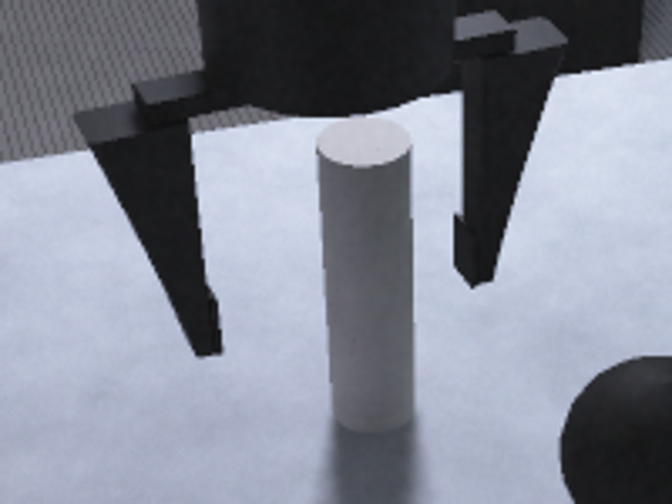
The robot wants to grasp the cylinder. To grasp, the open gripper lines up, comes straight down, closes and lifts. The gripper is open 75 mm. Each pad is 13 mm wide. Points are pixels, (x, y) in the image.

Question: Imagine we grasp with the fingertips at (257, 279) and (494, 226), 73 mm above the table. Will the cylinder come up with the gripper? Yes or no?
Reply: No
